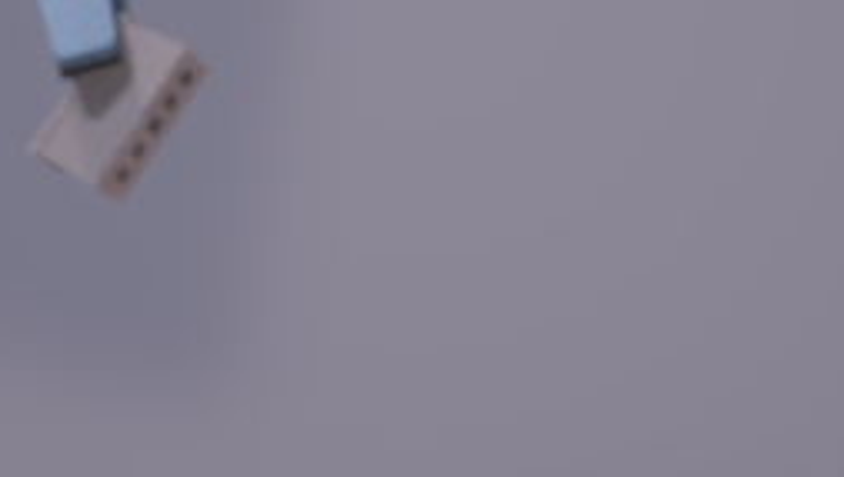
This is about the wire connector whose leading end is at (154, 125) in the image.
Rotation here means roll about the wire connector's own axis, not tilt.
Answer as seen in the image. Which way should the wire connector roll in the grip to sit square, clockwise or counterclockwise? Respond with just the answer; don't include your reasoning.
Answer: clockwise
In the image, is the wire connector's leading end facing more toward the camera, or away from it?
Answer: toward
